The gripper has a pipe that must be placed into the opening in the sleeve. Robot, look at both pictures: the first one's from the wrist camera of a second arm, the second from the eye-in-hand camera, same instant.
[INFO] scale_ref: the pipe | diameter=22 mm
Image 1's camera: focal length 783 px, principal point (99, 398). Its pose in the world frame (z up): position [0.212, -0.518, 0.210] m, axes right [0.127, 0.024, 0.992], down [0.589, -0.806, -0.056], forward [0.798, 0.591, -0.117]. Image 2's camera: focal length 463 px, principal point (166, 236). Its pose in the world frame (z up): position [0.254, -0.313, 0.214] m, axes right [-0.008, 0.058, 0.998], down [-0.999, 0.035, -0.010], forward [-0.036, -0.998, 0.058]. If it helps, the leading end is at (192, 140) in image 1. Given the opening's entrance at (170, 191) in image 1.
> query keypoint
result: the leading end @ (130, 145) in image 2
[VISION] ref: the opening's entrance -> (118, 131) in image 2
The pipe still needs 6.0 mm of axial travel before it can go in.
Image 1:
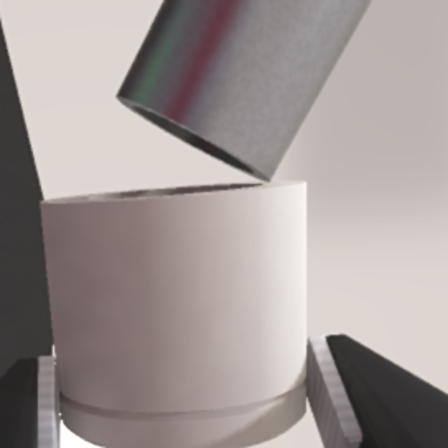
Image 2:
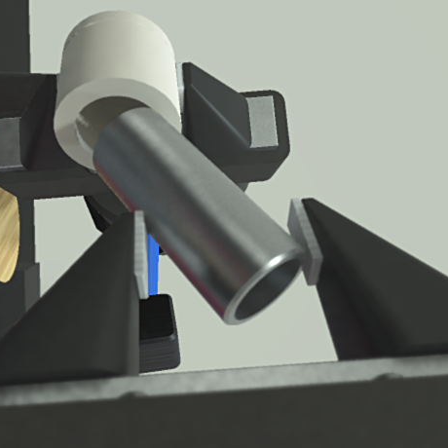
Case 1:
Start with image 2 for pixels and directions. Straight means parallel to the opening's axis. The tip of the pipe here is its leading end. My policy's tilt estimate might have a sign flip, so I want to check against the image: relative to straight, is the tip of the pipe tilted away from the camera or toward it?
The tip is tilted away from the camera.

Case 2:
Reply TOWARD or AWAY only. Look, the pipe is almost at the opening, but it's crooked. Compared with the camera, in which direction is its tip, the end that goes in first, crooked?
AWAY

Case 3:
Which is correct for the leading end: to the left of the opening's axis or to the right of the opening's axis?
Right

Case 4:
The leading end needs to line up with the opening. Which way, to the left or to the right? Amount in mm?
Left, 3 mm
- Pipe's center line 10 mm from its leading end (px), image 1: (233, 64)
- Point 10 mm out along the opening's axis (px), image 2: (118, 158)
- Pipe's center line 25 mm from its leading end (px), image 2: (188, 206)
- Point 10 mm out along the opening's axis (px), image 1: (166, 108)
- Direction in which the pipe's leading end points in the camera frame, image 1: [-0.46, 0.85, 0.26]

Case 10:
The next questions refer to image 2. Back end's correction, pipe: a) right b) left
b

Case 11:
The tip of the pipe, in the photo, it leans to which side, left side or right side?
left
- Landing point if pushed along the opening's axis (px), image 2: (130, 129)
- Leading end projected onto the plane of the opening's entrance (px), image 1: (194, 189)

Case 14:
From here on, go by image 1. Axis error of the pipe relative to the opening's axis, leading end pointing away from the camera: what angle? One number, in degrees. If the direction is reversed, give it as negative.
-4

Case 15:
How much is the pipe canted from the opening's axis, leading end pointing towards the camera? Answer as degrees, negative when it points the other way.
4
